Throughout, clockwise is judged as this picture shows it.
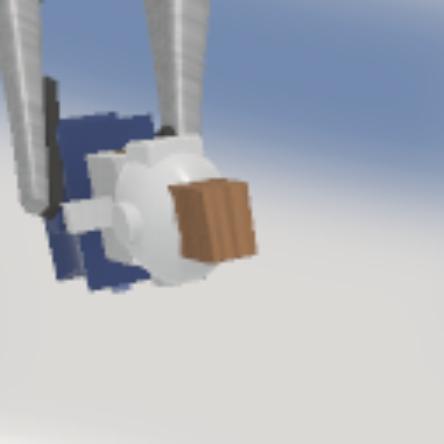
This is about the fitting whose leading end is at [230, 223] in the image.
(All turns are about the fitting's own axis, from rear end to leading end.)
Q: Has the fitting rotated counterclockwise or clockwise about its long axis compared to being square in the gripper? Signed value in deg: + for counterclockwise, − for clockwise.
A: 27
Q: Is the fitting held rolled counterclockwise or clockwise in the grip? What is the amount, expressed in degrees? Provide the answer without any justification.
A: 27° counterclockwise
